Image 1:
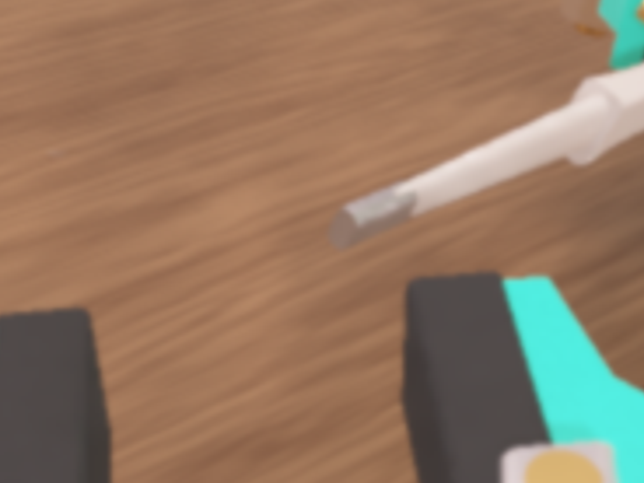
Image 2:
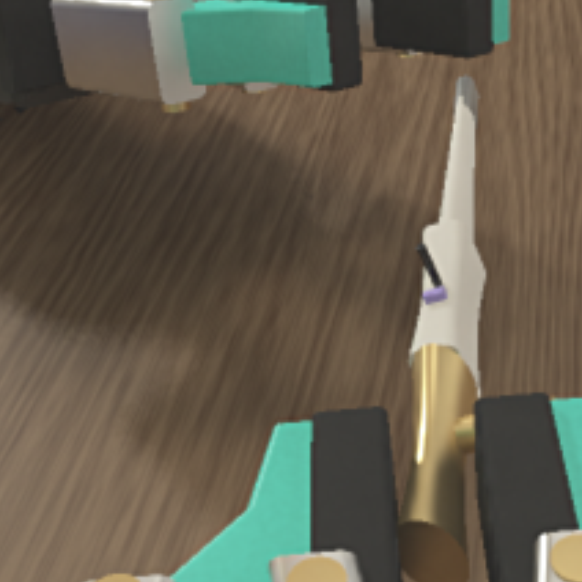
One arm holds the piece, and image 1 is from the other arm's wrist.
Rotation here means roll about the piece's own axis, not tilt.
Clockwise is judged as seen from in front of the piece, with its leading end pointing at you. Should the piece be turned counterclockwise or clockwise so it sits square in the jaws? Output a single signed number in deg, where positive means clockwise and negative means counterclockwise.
-18
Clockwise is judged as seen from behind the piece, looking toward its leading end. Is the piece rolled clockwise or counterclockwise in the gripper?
Counterclockwise
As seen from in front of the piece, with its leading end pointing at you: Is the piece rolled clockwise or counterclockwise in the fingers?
Clockwise
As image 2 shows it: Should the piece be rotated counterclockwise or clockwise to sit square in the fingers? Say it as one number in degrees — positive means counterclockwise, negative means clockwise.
-18
